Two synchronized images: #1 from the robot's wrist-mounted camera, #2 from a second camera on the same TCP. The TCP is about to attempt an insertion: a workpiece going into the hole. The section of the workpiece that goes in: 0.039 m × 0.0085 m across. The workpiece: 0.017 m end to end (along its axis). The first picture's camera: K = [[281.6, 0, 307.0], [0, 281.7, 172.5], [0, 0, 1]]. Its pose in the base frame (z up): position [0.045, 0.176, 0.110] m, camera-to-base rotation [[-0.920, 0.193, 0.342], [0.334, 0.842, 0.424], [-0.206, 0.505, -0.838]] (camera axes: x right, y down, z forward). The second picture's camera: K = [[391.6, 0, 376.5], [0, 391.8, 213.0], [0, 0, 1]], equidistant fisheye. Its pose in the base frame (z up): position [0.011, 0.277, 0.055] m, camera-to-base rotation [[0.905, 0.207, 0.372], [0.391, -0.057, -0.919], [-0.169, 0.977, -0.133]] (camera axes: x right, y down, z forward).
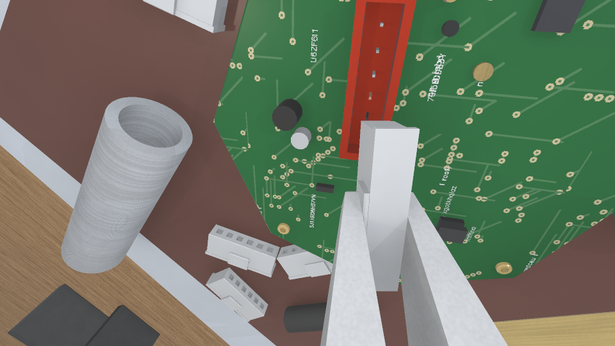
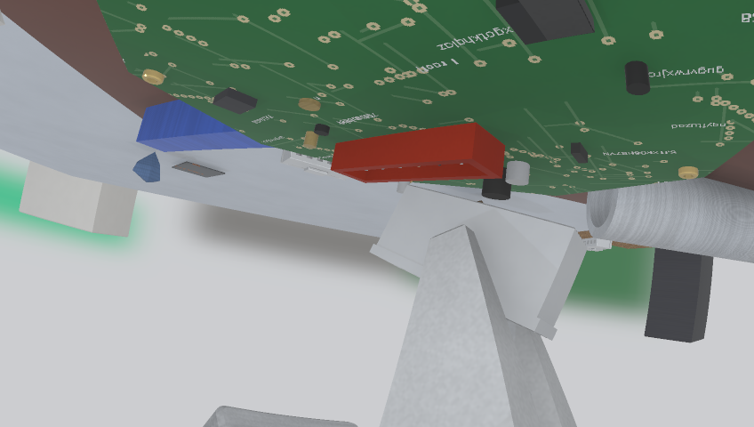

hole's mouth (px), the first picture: (371, 88)
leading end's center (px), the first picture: (371, 190)
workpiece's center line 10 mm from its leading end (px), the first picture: (380, 205)
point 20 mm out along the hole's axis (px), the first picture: (370, 113)
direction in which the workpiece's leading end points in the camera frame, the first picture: [-0.01, -0.32, 0.95]
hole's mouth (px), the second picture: (408, 173)
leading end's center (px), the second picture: (489, 211)
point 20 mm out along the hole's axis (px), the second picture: (394, 255)
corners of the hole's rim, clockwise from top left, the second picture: (341, 171), (468, 163), (488, 175), (365, 180)
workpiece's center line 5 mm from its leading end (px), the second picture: (478, 235)
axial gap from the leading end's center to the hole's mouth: 9.7 mm
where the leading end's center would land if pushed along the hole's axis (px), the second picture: (494, 162)
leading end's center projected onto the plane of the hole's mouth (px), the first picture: (371, 172)
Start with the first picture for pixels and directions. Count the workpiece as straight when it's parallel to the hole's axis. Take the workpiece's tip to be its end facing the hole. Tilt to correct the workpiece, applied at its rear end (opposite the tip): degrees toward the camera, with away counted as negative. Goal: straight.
-12°
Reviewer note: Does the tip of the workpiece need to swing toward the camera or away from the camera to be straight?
The tip needs to swing 12° toward the camera.
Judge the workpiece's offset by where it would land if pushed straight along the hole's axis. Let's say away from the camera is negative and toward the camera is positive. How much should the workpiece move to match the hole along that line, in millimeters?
+25.9 mm
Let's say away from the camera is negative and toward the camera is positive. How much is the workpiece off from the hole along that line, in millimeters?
-25.9 mm
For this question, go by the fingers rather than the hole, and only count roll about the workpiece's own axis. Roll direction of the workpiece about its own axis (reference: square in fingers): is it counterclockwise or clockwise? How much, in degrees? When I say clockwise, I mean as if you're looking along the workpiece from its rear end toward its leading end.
0°
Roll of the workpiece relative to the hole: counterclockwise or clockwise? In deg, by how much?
3° counterclockwise
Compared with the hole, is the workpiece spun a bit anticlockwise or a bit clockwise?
anticlockwise
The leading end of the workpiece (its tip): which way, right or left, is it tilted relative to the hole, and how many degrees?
Left, 13°
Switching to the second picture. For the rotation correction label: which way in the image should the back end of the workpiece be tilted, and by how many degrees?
Right, 17°
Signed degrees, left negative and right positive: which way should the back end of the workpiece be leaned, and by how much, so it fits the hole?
+17°
